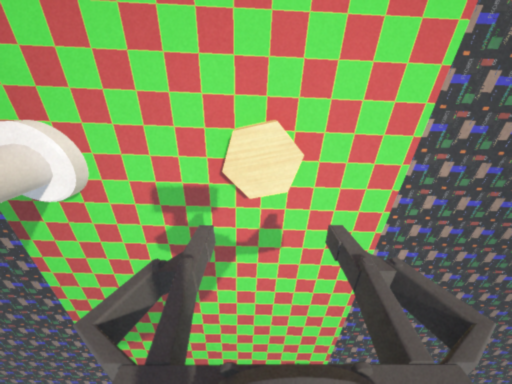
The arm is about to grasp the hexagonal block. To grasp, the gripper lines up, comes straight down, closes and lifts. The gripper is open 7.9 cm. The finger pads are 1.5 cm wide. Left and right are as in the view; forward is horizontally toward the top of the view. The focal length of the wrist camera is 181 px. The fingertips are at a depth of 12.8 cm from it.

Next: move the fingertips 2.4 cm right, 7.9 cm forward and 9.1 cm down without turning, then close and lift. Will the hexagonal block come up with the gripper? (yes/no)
no

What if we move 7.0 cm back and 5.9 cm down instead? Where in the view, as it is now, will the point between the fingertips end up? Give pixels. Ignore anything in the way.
[264, 249]

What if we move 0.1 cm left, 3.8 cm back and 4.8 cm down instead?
[265, 233]
